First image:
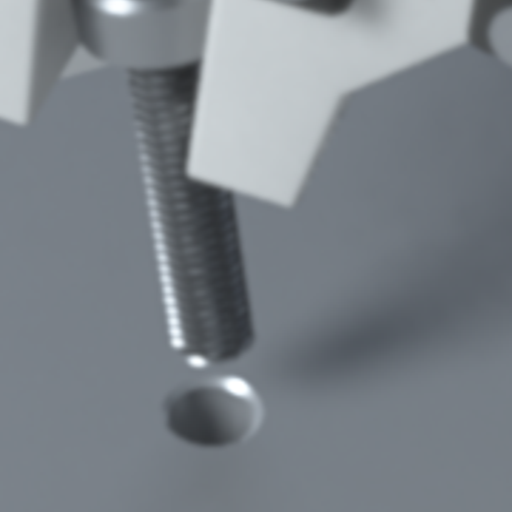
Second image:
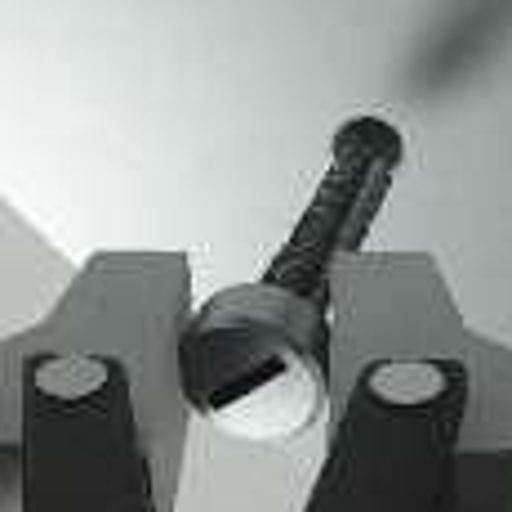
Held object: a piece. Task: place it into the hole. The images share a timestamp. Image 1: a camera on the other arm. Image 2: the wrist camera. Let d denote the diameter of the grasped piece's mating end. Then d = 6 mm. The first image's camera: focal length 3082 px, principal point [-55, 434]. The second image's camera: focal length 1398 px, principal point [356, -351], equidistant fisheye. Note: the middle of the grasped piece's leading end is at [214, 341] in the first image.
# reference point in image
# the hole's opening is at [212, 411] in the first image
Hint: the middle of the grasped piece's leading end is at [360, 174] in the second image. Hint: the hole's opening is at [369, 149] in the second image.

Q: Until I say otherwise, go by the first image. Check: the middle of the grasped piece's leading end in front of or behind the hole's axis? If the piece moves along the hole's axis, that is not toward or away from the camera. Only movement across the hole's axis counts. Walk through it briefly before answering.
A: The first image: tip at [214, 341], hole at [212, 411]
The second image: tip at [360, 174], hole at [369, 149]
Let g be the gap along the axis, d the offset away from the first image's camera, and s the offset to the right in the first image
s ≈ 0.2 mm
In the first image it looks 5.0 mm out along the axis: 0.72 g + 0.69 d = 5.0
In the second image it looks 2.4 mm out along the axis: 0.48 g - 0.75 d - 0.45 s = 2.4
Solving: g = 6.3 mm, d = 0.7 mm
=> Behind
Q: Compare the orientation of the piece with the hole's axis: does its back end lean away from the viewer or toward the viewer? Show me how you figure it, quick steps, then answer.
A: If it were straight, the piece would be seen about 48° from end-on
It's seen about 51° from end-on
Its back end leans 51 - 48 = 3° away from the viewer, so its tip points toward the viewer
=> Away
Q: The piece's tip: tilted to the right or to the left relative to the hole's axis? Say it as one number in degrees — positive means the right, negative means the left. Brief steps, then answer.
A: Tip at [214, 341]
20 mm back along its center line: [178, 116]
If it were straight, that would be at [215, 122]
The difference has a component of 37.2 px to the left
At about 14.85 px/mm, that's 37.2 / 14.85 = 2.5 mm
Its back end leans asin(2.5 / 20) = 7° that way, so its tip points to the right
=> +7
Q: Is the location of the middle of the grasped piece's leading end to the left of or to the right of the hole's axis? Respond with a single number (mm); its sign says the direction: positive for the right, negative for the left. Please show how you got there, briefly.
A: Tip at [214, 341], hole at [212, 411]
Gap along the axis ≈ 6.3 mm
Pushed straight in, it lands at [214, 404]
Its miss has a component of 2.2 px to the right
Scale that way ≈ 13.71 px/mm
Offset = 2.2 / 13.71 = 0.2 mm
=> +0.2
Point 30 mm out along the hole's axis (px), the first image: [213, 84]
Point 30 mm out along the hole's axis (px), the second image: [325, 328]
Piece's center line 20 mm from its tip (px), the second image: [297, 290]
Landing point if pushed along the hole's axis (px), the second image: [368, 142]
